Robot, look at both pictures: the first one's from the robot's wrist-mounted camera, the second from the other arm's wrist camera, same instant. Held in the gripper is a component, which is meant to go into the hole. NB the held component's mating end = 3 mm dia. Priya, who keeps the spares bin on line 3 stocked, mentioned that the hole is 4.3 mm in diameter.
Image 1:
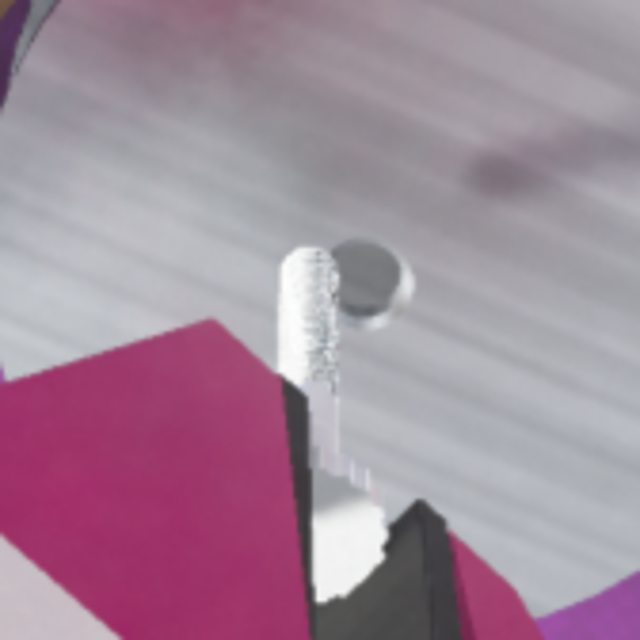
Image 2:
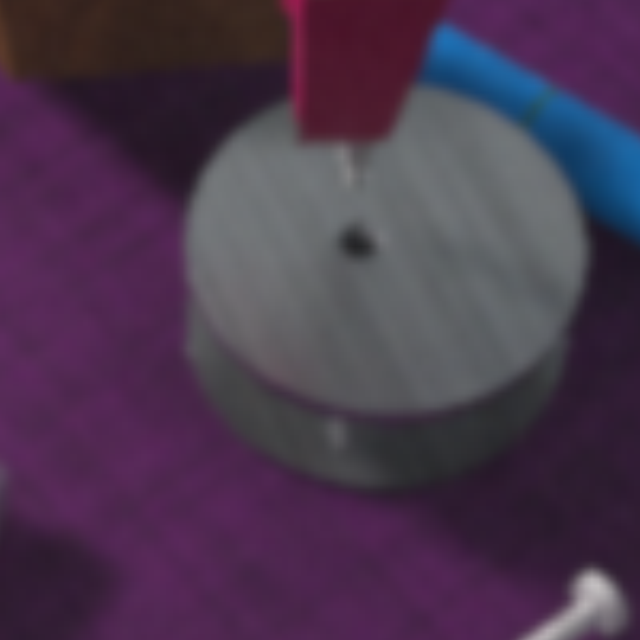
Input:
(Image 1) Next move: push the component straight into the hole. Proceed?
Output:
No. Swing the component's back end 8° towards the camera, pivoting on its tip. Move the component 3 mm right and 3 mm away from the camera. Then guide it straight in.
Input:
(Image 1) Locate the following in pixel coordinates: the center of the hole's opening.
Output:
(364, 283)
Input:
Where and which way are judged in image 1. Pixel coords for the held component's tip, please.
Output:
(310, 271)
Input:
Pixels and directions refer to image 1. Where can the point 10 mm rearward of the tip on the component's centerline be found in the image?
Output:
(309, 362)
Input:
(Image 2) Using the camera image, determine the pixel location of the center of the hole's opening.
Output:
(359, 240)
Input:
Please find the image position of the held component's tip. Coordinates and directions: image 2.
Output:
(359, 179)
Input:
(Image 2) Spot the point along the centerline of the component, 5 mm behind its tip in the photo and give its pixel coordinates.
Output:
(356, 157)
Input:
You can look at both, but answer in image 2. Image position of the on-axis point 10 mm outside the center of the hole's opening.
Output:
(364, 191)
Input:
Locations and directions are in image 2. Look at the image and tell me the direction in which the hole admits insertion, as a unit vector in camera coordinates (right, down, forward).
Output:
[0.02, 0.50, 0.86]
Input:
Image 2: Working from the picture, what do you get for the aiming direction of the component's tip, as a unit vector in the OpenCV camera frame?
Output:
[0.14, 0.41, 0.90]
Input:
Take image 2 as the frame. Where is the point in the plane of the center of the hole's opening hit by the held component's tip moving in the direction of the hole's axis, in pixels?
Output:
(356, 211)
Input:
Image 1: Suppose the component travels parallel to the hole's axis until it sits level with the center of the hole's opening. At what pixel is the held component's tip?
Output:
(308, 234)
